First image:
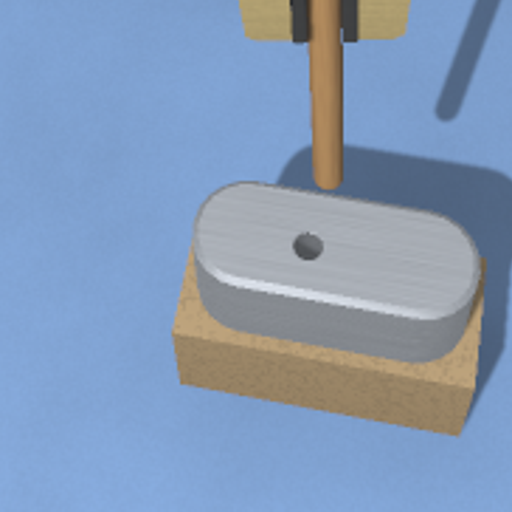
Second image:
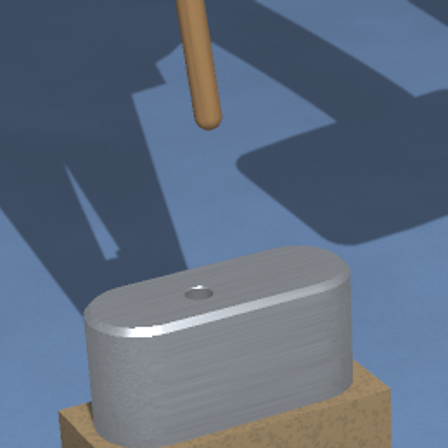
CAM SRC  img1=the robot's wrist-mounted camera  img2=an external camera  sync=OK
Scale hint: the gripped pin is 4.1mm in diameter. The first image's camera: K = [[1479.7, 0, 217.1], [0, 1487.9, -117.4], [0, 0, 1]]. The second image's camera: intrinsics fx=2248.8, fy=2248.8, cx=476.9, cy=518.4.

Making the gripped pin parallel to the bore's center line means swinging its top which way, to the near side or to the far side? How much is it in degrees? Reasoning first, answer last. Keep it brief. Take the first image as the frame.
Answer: Lower end at (328,182)
30 mm back along its center line: (325,48)
If it were straight, that would be at (335,72)
The difference has a component of 24.3 px to the far side
At about 7.34 px/mm, that's 24.3 / 7.34 = 3.3 mm
Its top leans asin(3.3 / 30) = 6° that way, so its lower end points to the near side
Answer: near side, 6 deg

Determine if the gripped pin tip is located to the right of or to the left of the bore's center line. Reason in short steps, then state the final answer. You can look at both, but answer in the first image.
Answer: Lower end at (328,182), bore at (308,245)
Gap along the axis ≈ 26.6 mm
Pushed straight in, it lands at (324,260)
Its miss has a component of 16.5 px right
Scale that way ≈ 6.69 px/mm
Offset = 16.5 / 6.69 = 2.5 mm
Answer: right

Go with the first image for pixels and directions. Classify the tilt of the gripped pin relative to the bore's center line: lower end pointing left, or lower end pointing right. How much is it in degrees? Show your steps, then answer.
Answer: Lower end at (328,182)
30 mm back along its center line: (325,48)
If it were straight, that would be at (335,72)
The difference has a component of 10.8 px left
At about 8.39 px/mm, that's 10.8 / 8.39 = 1.3 mm
Its top leans asin(1.3 / 30) = 2° that way, so its lower end points right
Answer: right, 2 deg

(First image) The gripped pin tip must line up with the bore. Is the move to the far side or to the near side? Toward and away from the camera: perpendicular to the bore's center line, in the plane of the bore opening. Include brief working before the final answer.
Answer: The first image: lower end at (328,182), bore at (308,245)
The second image: lower end at (210,129), bore at (198,293)
Let g be the gap along the axis, d the offset away from the first image's camera, and s the offset to the right in the first image
s ≈ 2.5 mm
In the first image it looks 8.4 mm out along the axis: 0.39 g + 0.92 d - 0.01 s = 8.4
In the second image it looks 23.8 mm out along the axis: 0.9 g + 0.37 d + 0.23 s = 23.8
Solving: g = 26.7 mm, d = -2.2 mm
Answer: far side

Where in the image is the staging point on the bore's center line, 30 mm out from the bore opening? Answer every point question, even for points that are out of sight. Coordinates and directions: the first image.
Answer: (311,156)

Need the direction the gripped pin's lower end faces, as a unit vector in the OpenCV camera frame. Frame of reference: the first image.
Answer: [0.07, 0.68, 0.73]

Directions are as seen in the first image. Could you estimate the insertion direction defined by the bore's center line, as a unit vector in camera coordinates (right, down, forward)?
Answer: [0.03, 0.60, 0.80]

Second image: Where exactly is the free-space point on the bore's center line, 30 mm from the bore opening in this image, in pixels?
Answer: (186,107)

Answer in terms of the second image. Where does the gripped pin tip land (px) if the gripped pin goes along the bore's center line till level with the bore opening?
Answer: (220,293)
